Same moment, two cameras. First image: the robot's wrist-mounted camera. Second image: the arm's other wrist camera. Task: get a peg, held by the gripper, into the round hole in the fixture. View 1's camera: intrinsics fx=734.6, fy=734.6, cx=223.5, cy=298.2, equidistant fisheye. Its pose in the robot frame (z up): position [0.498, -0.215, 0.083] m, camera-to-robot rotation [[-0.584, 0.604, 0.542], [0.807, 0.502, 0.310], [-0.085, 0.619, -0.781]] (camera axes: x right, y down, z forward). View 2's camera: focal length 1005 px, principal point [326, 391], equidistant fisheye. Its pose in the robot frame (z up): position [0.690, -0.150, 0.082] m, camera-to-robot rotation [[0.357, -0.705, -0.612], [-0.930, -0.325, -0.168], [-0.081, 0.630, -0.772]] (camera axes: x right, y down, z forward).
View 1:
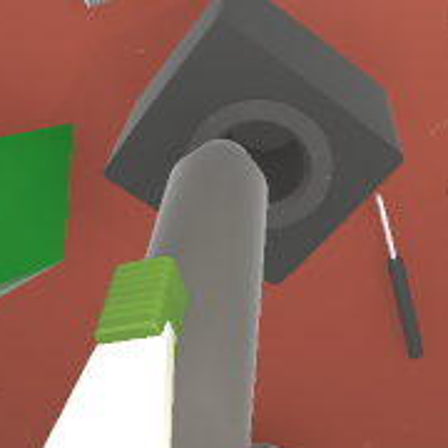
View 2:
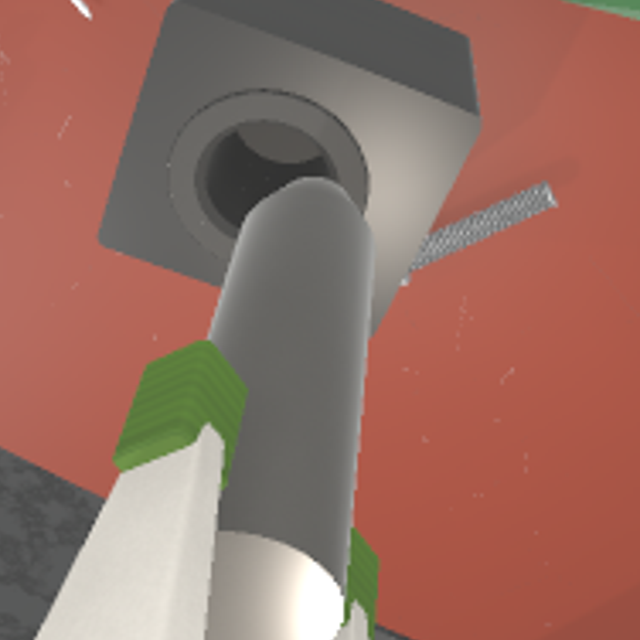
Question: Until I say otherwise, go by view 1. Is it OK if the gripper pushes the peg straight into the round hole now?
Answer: No. Move the peg 10.7 mm right and 3.4 mm to the far side. Then guide it straight in.
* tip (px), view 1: [222, 163]
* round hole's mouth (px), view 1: [258, 168]
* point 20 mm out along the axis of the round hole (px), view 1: [255, 202]
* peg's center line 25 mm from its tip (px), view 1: [214, 209]
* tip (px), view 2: [314, 210]
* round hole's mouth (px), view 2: [266, 186]
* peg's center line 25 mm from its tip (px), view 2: [302, 272]
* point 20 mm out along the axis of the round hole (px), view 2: [253, 232]
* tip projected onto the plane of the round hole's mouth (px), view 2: [317, 195]
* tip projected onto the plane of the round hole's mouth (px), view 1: [224, 153]
